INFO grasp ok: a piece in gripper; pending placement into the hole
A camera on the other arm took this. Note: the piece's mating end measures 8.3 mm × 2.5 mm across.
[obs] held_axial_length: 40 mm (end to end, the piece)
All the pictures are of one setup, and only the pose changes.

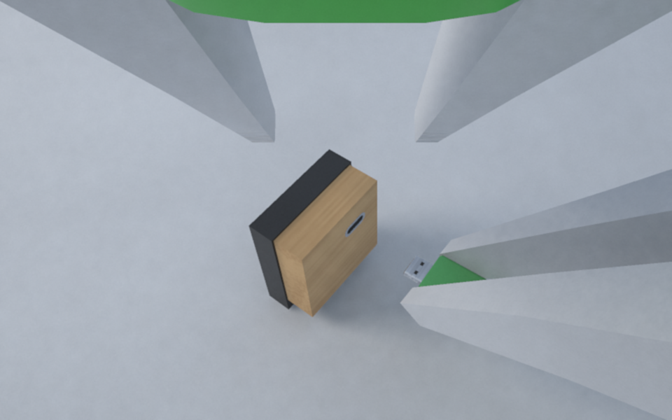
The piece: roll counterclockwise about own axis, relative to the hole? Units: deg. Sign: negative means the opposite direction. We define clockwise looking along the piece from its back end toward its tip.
3

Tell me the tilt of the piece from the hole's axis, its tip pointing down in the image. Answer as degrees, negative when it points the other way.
2

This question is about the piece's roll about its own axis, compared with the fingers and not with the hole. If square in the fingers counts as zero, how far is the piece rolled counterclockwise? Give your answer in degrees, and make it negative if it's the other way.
0

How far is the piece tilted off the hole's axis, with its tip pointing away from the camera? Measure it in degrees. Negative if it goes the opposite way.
-1
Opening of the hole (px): [355, 224]
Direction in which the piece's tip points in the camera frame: [-0.81, -0.45, 0.38]

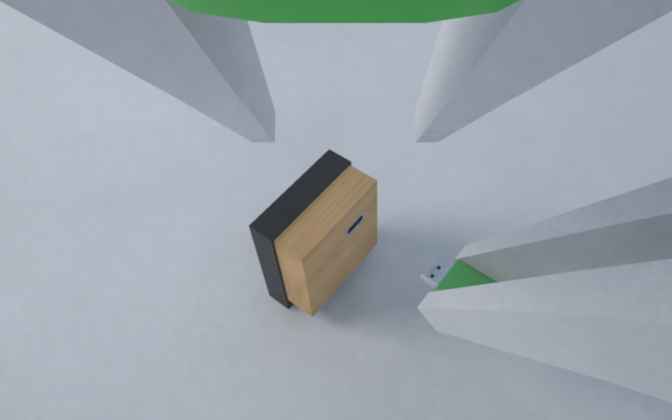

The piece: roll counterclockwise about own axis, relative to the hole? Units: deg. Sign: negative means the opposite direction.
0

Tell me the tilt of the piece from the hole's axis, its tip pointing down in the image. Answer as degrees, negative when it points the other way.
0

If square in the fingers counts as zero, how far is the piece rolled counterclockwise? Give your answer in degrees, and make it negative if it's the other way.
0

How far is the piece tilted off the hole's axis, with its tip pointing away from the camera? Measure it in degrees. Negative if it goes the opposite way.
0
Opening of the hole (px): [355, 224]
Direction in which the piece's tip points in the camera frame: [-0.78, -0.48, 0.40]

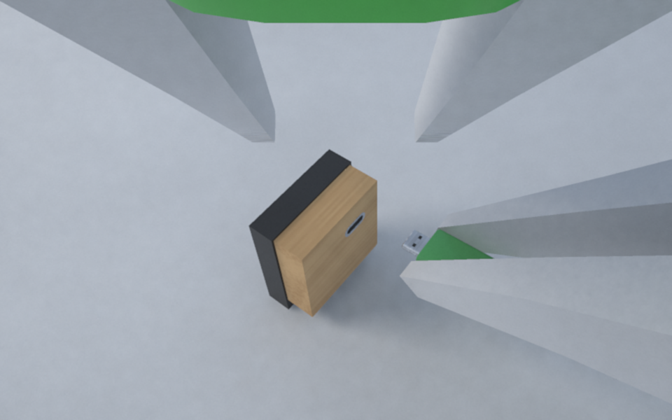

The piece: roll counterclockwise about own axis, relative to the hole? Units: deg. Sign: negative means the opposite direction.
-1

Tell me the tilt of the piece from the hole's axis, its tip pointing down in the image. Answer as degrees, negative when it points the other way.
2

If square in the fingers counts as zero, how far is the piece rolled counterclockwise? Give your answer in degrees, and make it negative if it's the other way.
-6

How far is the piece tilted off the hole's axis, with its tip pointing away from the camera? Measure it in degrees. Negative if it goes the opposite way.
-1
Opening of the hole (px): [355, 224]
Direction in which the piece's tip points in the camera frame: [-0.81, -0.45, 0.38]
